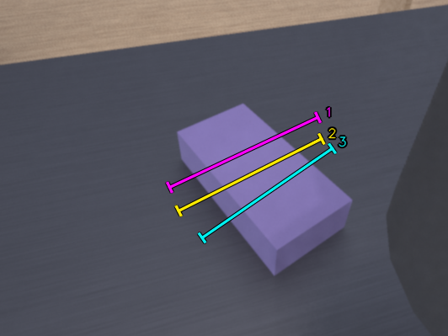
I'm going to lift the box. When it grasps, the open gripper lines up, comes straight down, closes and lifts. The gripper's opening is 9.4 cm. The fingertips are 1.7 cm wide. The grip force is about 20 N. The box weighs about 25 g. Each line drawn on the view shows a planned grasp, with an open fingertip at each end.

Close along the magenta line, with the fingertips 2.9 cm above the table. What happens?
The fingers miss it, and close on air.
